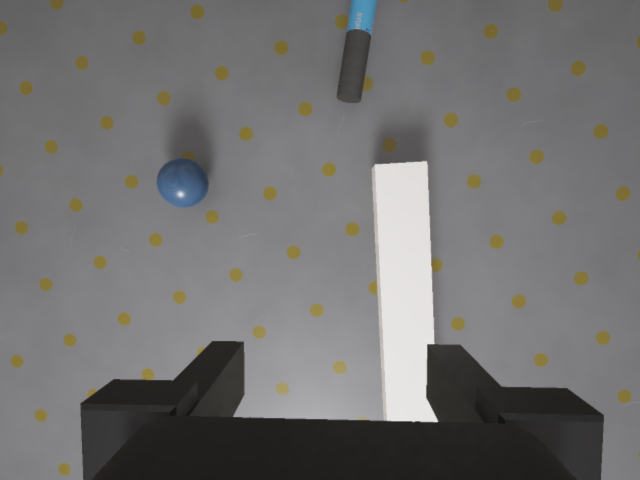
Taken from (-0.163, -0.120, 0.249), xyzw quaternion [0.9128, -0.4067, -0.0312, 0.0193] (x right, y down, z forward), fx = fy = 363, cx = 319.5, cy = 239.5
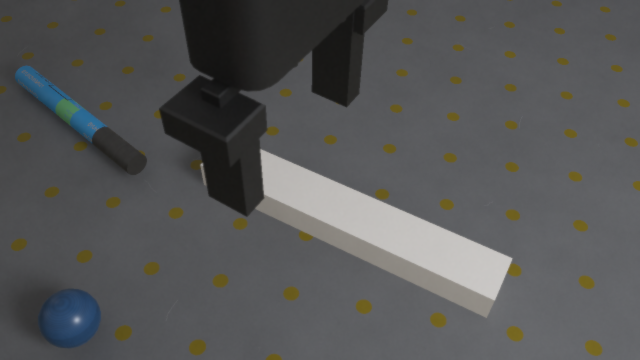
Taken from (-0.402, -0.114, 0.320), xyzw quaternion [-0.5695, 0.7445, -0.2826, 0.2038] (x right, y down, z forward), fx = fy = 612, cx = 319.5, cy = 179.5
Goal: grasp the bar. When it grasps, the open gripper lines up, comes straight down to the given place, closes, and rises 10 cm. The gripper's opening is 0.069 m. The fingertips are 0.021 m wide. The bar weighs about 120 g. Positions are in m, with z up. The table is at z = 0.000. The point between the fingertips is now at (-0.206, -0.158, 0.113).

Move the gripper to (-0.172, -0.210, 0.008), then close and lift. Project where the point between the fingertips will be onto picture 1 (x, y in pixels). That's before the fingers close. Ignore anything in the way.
(426, 318)

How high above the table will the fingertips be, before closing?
0.008 m

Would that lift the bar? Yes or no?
Yes
